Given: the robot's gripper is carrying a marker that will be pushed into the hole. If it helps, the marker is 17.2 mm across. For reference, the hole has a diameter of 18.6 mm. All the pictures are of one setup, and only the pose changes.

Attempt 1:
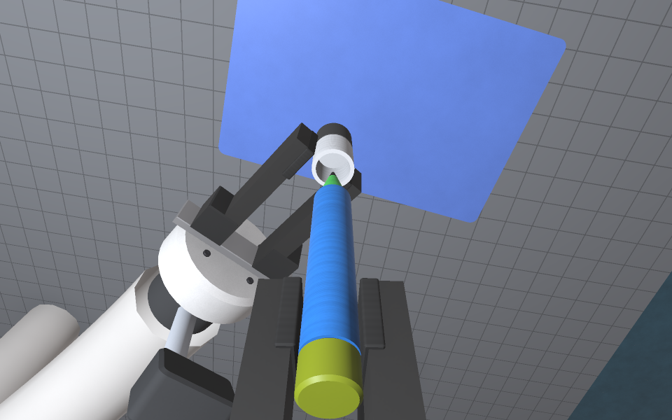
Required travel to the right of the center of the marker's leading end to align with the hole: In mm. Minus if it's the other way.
0.0
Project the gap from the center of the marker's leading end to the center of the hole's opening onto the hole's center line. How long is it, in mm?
5.1 mm

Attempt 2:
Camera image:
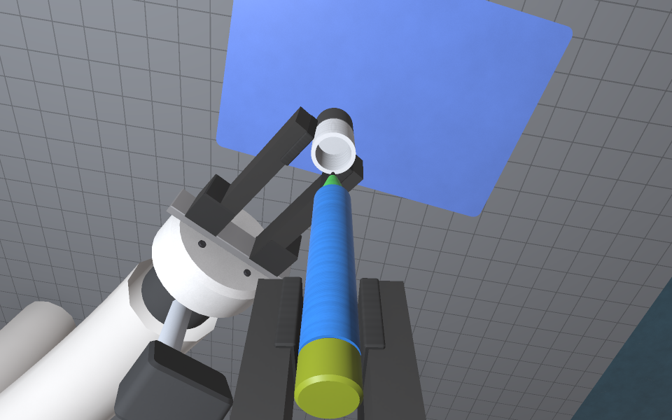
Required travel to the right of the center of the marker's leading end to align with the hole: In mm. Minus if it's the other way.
0.1
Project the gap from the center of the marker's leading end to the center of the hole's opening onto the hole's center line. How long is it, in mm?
0.2 mm
